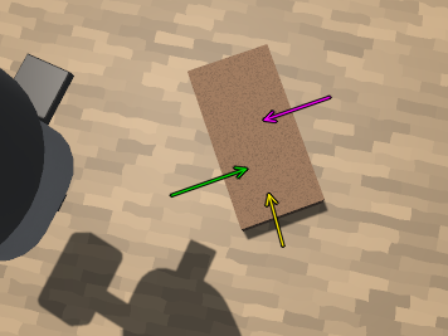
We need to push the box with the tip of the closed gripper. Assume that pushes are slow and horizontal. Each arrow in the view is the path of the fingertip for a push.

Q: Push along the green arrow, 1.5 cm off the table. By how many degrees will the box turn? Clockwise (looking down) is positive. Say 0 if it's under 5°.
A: -17
